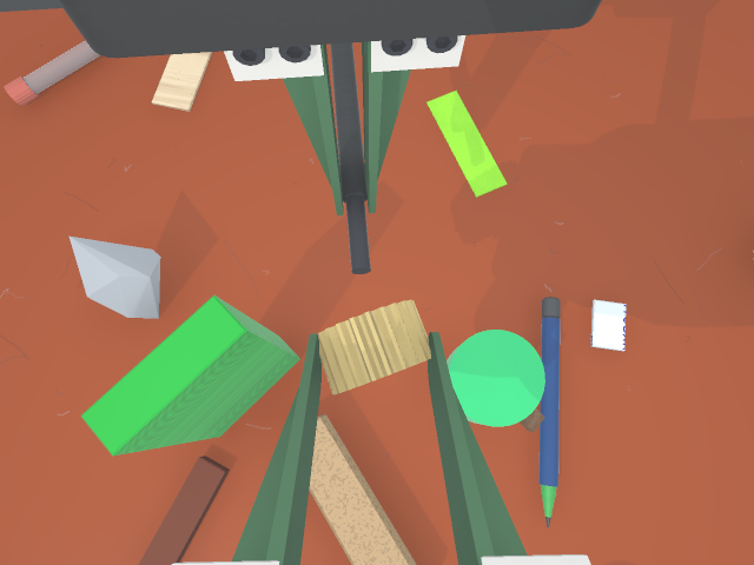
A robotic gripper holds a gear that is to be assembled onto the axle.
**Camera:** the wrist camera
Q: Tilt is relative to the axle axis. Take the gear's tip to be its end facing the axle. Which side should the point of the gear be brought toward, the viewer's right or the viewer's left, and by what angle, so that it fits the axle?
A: The viewer's right, 15°

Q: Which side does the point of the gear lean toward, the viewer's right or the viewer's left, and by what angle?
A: The viewer's left, 15°

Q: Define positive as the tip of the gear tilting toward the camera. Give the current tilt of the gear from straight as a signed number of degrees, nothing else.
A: 9

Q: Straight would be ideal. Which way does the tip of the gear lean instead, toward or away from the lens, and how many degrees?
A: Toward the lens, 9°
